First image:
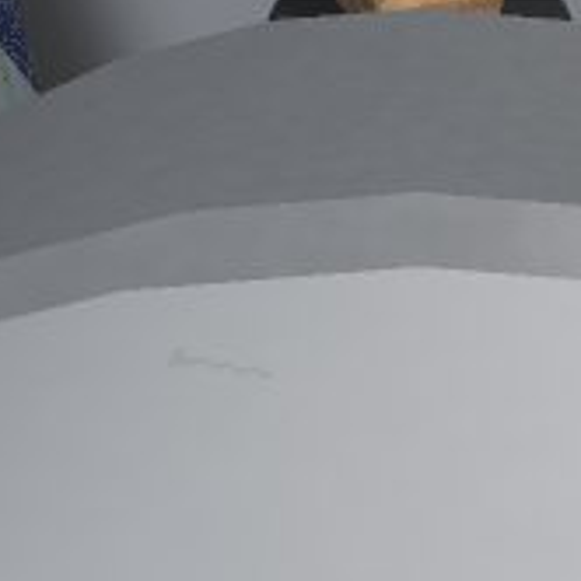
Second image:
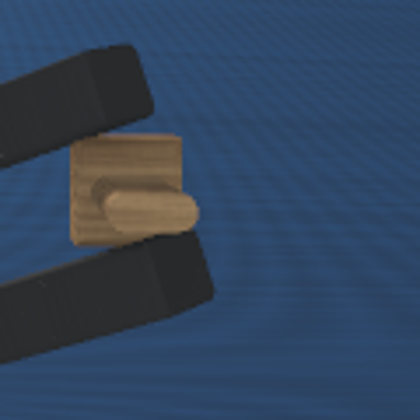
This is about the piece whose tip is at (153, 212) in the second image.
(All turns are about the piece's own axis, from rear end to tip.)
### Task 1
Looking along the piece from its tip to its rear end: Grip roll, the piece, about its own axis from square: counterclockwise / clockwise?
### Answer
Clockwise

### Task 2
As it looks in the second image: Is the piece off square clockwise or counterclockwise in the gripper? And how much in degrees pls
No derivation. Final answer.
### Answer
18° clockwise
